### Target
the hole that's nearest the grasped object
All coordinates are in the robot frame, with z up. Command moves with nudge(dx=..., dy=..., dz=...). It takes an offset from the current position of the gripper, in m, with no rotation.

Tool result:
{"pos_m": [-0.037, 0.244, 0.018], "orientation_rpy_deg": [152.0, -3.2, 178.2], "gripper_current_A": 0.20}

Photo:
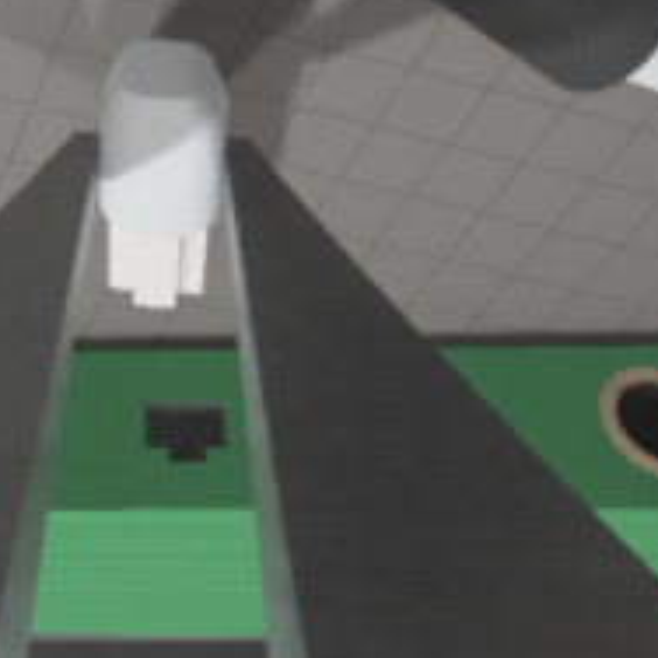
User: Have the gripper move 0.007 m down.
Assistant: nudge(dx=0.000, dy=0.000, dz=-0.007)

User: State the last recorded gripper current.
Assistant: 0.20 A
